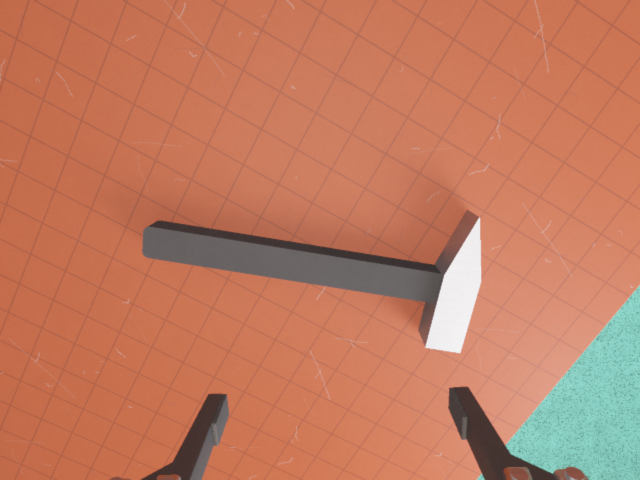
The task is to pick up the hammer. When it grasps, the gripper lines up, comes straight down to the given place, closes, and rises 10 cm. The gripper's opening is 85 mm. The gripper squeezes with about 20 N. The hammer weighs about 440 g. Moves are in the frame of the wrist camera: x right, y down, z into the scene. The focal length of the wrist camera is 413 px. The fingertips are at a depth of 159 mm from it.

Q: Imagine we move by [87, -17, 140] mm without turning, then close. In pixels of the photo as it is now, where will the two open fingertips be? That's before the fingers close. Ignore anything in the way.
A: [390, 304] and [508, 300]

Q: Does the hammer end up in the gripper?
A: Yes.
